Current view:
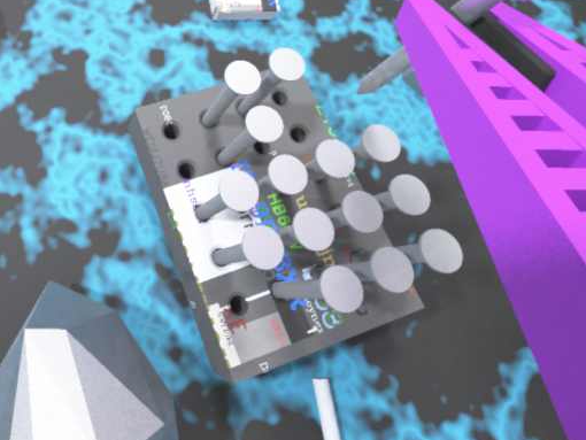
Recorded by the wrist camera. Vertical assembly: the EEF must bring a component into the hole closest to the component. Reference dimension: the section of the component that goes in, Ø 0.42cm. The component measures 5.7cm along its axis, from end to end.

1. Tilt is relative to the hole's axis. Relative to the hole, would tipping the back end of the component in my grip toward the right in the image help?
Yes
